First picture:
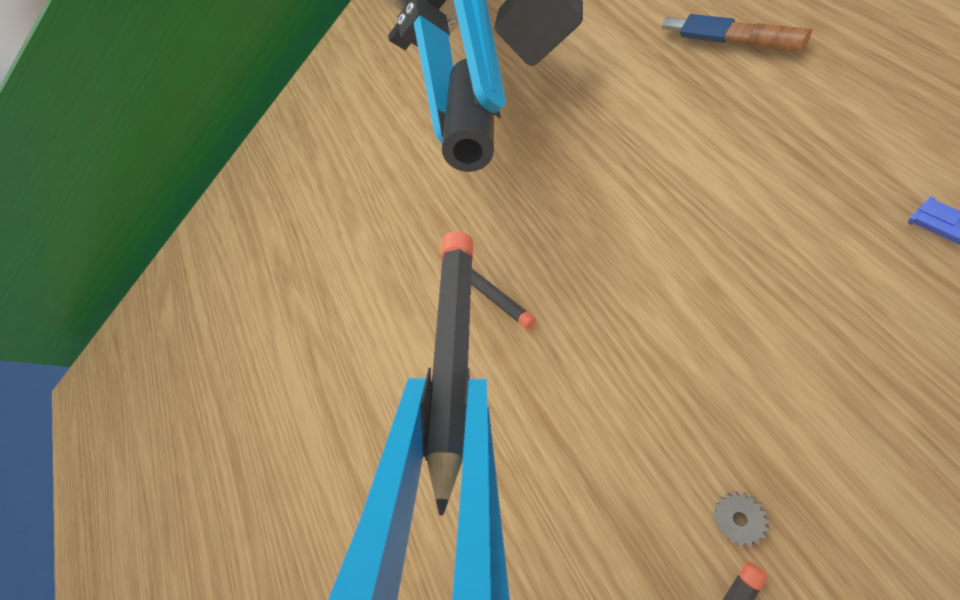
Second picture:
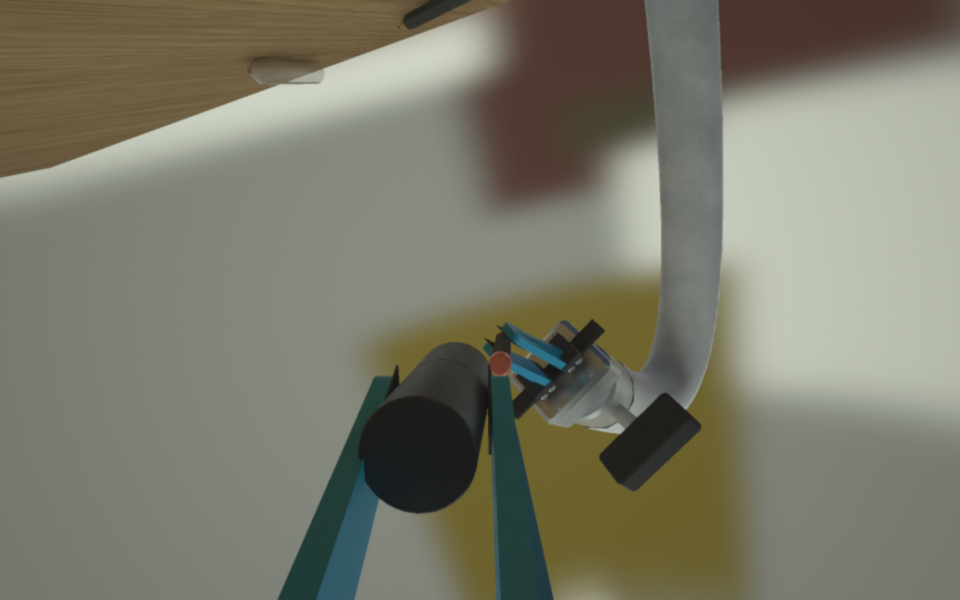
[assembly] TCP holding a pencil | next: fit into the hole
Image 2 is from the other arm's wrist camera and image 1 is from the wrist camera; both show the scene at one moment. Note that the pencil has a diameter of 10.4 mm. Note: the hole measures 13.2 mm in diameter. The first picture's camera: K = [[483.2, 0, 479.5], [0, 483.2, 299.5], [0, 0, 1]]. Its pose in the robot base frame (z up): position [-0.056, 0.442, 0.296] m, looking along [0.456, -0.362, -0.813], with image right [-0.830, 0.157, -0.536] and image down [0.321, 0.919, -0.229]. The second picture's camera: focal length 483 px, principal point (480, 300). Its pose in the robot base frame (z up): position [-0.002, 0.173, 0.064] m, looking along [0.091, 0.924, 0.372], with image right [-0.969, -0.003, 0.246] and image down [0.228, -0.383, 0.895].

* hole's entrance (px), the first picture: (467, 151)
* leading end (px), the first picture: (458, 240)
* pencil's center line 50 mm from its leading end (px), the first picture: (449, 375)
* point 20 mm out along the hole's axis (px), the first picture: (466, 181)
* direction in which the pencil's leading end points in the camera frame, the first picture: [0.02, -0.80, 0.60]
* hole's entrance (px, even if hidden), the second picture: (455, 378)
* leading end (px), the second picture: (499, 365)
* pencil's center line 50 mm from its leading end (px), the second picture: (502, 345)
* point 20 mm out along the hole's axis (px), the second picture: (462, 364)
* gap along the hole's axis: 6.95 cm
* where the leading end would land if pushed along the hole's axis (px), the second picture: (492, 414)
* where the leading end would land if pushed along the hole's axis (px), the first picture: (465, 118)
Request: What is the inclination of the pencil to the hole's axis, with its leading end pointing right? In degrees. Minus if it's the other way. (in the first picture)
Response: 0
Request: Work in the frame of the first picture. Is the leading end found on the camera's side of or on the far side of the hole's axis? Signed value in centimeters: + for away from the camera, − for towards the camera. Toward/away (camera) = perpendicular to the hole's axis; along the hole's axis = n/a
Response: -1.61
